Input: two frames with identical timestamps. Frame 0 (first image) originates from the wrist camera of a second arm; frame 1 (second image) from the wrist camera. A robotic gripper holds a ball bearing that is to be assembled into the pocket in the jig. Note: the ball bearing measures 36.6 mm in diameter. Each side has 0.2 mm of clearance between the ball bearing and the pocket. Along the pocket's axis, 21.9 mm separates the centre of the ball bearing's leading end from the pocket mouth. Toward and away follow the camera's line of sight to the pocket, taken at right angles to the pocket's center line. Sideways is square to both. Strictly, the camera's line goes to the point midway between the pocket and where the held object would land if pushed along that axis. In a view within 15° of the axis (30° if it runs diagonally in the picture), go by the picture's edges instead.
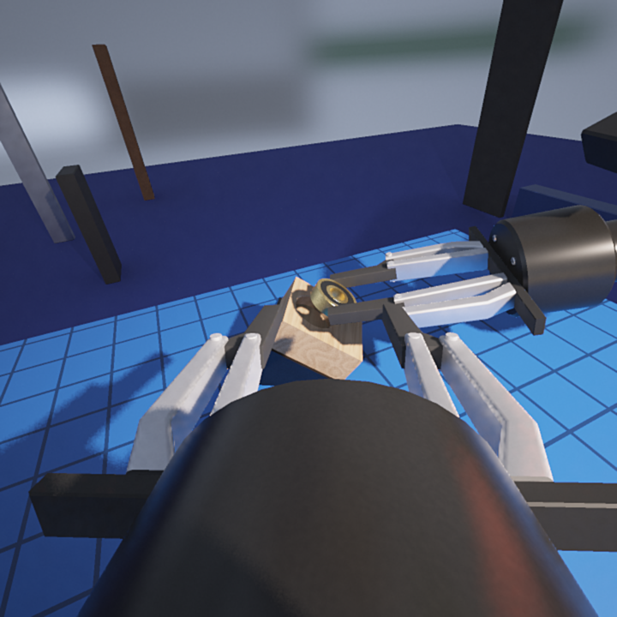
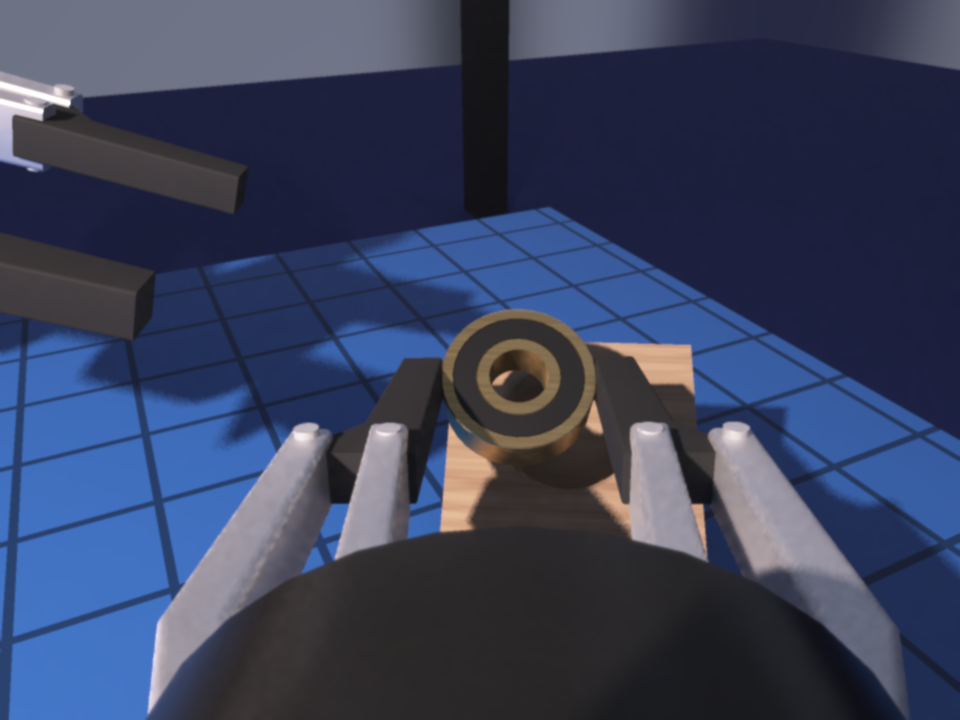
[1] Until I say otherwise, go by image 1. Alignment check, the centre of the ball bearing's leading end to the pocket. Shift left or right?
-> Left
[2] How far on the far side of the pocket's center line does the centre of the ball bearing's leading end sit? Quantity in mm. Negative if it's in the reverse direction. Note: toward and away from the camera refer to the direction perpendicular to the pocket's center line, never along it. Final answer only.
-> -12
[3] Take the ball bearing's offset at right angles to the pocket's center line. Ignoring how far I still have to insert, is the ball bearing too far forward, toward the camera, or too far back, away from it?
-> It's too far forward.
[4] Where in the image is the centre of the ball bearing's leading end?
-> [330, 304]
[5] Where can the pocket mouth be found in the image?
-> [315, 311]
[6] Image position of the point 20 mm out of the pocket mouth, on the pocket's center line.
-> [327, 294]
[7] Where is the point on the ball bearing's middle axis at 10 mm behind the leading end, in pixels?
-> [336, 295]
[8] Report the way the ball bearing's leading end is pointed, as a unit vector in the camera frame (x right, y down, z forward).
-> [-0.50, 0.70, 0.51]
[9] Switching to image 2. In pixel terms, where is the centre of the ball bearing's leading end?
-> [517, 395]
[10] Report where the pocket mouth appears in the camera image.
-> [567, 422]
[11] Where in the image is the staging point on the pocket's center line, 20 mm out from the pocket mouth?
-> [571, 391]
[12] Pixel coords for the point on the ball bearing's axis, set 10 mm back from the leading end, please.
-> [518, 377]
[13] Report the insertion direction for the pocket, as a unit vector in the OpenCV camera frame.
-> [0.05, 0.46, 0.89]
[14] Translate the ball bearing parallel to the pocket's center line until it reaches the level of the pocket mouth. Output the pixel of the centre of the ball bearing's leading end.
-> [517, 429]
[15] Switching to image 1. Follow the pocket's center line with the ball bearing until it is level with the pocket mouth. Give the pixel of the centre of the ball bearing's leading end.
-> [316, 321]
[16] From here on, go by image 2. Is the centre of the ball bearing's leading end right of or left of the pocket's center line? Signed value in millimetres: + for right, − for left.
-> -13
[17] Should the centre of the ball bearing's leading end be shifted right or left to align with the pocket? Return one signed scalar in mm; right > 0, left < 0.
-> 13
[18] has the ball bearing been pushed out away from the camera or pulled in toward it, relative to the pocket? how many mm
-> pulled in toward the camera, 3 mm
